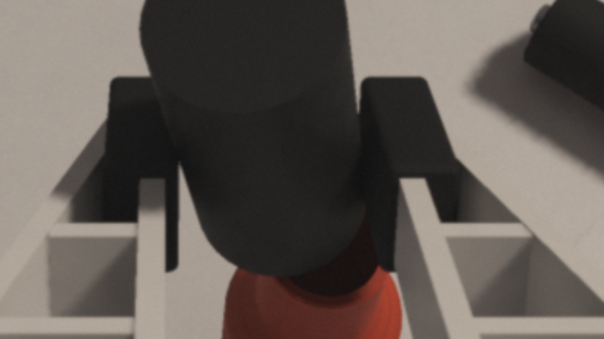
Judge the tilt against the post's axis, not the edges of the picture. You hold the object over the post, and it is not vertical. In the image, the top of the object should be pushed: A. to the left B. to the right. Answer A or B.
B
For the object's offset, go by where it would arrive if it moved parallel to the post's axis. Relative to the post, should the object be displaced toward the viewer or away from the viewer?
Toward the viewer
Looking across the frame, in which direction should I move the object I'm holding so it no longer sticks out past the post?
To the right.
